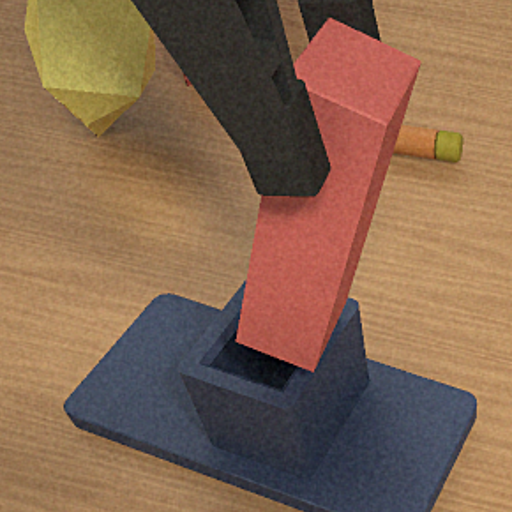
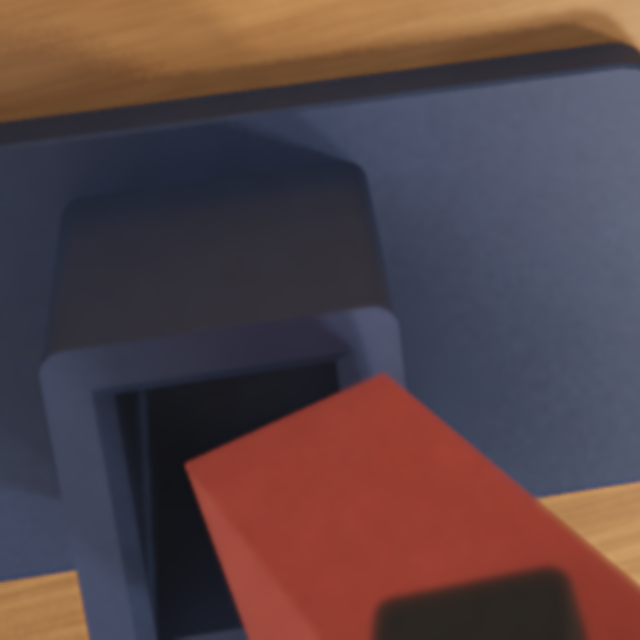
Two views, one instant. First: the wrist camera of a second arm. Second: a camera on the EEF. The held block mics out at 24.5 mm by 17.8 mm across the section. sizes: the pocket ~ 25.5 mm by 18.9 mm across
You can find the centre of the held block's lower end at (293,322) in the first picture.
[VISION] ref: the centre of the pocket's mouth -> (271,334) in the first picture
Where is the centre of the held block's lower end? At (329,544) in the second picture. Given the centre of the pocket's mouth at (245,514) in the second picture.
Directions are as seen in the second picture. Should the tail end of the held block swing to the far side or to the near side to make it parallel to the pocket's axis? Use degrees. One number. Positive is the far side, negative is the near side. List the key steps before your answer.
Tip at (329,544)
10 mm back along its center line: (369,590)
If it were straight, that would be at (338,617)
The difference has a component of 19.2 px to the near side
At about 10.6 px/mm, that's 19.2 / 10.6 = 1.8 mm
Its tail end leans asin(1.8 / 10) = 10° that way, so its tip points to the far side
=> 10
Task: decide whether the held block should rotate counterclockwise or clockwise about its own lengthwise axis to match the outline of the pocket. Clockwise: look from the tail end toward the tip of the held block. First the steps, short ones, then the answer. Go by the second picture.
Across its tip, its midline runs from (231,591) to (424,498)
Matched to the pocket, that would run from (227,575) to (428,513)
So it's rolled about 10° counterclockwise
=> clockwise
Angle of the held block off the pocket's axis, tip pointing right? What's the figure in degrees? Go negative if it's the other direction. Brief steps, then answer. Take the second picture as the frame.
Tip at (329,544)
10 mm back along its center line: (369,590)
If it were straight, that would be at (338,617)
The difference has a component of 34.0 px right
At about 12.74 px/mm, that's 34.0 / 12.74 = 2.7 mm
Its tail end leans asin(2.7 / 10) = 16° that way, so its tip points left
=> -16
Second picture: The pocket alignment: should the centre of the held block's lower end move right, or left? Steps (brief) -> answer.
Tip at (329,544), pocket at (245,514)
Gap along the axis ≈ 6.8 mm
Pushed straight in, it lands at (324,498)
Its miss has a component of 79.9 px right
Scale that way ≈ 11.66 px/mm
Offset = 79.9 / 11.66 = 6.9 mm
=> left
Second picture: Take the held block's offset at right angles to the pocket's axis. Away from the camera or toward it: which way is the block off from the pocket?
toward
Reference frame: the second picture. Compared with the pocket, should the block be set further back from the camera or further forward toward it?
Further back
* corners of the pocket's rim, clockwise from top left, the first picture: (263,288), (331,310), (280,385), (207,360)
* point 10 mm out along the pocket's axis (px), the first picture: (263,305)
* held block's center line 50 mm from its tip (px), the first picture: (339,138)
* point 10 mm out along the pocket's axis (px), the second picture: (248,583)
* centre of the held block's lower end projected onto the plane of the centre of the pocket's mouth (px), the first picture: (298,342)
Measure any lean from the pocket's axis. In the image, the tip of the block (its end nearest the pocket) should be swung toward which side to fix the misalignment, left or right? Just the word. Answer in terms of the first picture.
right
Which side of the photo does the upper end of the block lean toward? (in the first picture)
The right.
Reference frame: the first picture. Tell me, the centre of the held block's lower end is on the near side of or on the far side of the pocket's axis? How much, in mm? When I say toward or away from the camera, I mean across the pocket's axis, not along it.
near side, 4.1 mm
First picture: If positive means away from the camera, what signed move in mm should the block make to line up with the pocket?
+4.1 mm
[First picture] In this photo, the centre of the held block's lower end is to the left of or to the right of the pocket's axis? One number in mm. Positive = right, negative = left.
5.5
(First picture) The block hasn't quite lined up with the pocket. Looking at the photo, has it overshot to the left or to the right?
It has overshot to the right.
